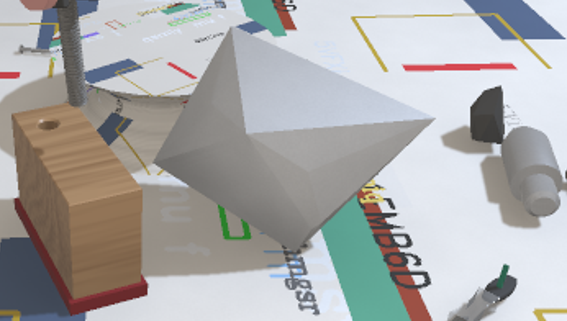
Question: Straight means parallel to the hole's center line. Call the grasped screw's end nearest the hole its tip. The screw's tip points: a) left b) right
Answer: b

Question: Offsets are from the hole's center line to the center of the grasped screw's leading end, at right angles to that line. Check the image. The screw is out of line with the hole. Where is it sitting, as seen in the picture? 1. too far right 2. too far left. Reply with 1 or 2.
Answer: 1

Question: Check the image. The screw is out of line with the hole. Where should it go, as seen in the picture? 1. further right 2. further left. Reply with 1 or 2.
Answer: 2

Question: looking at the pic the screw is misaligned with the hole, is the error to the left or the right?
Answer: to the right

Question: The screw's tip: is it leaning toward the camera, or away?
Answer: away

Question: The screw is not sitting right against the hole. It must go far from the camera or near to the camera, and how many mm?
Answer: Far from the camera, by 18 mm.
